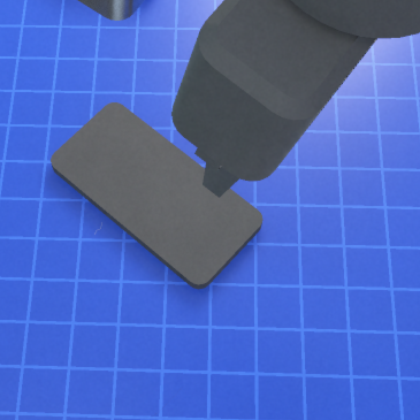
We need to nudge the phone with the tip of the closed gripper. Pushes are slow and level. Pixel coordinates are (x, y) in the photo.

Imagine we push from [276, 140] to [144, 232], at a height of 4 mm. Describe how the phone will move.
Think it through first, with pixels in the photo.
In the photo, it goes mostly left.
The center of mass is at [154, 191].
The push's line passes below the center of mass.
Pushing left, below the center of mass, turns it clockwise.
Answer: It slides, and turns clockwise by about 40° (seen from above).
